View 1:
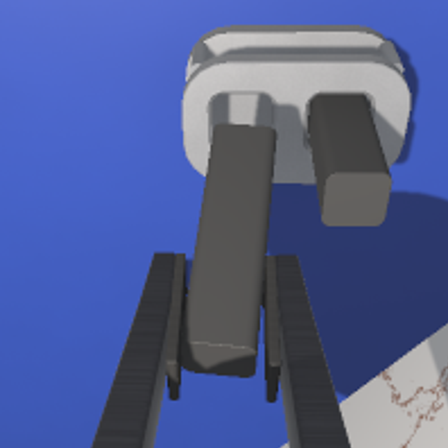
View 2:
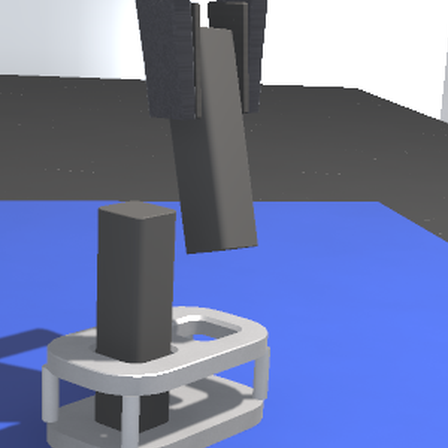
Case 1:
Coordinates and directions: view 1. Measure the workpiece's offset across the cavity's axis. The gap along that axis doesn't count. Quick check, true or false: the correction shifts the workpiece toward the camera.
False
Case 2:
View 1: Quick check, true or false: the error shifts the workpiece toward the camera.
True
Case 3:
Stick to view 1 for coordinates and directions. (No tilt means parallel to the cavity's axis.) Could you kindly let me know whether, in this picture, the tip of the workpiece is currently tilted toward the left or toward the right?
The tip is tilted toward the right.
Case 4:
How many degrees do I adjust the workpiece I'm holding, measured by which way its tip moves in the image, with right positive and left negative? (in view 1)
-6°
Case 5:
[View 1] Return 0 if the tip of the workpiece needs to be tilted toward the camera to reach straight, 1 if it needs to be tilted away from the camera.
1
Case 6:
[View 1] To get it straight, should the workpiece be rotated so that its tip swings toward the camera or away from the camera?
Away from the camera
